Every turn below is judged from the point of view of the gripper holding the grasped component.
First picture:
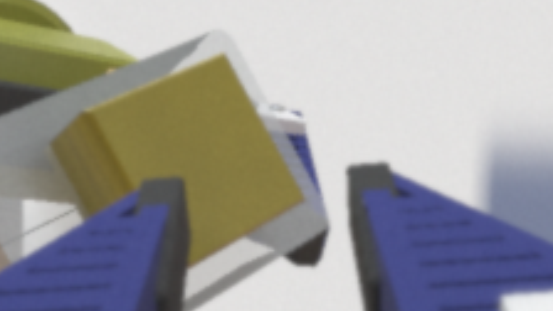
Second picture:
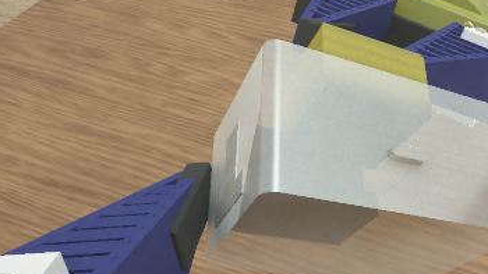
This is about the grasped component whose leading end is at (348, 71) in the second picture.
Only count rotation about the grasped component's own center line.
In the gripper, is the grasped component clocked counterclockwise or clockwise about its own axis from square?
Clockwise
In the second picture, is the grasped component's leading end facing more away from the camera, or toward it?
Away
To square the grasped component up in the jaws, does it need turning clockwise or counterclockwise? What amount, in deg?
Counterclockwise, 31°
